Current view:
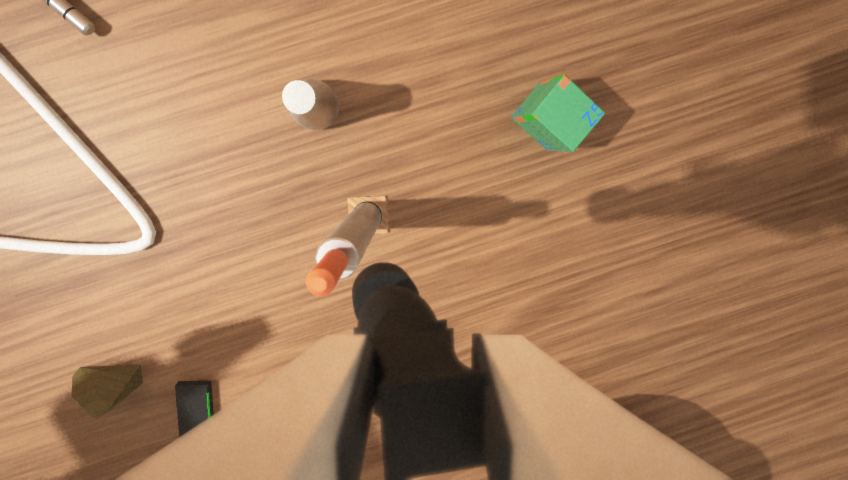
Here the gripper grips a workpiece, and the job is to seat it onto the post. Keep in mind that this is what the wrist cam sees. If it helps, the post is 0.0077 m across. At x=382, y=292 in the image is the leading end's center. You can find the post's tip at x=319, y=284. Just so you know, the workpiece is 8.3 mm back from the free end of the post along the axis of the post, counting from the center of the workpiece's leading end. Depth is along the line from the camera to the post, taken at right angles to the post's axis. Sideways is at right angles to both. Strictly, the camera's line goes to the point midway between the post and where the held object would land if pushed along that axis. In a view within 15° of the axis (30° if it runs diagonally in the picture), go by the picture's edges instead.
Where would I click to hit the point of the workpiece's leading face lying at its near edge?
x=395, y=264
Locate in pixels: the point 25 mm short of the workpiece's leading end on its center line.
x=395, y=324
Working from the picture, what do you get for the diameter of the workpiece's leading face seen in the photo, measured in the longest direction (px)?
62
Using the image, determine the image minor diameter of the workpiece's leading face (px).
59
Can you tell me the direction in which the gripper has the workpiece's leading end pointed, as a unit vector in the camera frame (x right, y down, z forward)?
[-0.18, -0.15, 0.97]
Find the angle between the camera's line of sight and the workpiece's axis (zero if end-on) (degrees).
16
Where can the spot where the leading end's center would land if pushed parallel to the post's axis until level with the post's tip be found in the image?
x=385, y=282
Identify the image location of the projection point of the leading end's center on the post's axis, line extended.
x=311, y=294
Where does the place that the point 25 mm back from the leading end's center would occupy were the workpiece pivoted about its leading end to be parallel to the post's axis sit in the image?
x=371, y=333
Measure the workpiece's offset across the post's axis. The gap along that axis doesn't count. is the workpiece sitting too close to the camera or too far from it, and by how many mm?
too close to the camera, 8.4 mm
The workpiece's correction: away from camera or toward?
Away from the camera.
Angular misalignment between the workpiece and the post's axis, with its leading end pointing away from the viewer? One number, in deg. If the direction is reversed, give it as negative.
8
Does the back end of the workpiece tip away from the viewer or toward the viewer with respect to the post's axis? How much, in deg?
8° toward
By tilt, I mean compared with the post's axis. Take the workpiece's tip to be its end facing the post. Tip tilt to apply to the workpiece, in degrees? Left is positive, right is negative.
-8°
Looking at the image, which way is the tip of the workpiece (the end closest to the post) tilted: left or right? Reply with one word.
left
